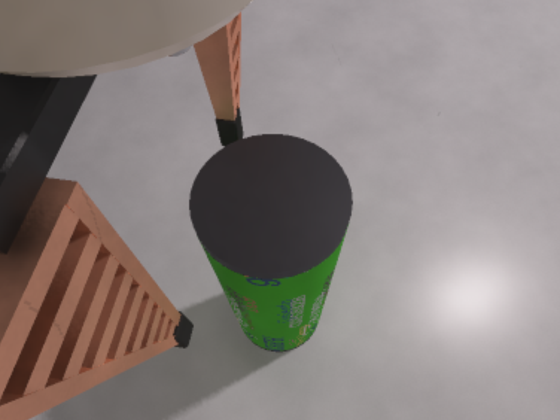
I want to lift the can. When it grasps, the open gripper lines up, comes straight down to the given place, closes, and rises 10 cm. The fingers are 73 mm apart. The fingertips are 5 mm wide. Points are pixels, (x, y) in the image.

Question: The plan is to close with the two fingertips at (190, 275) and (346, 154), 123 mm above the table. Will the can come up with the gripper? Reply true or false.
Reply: true
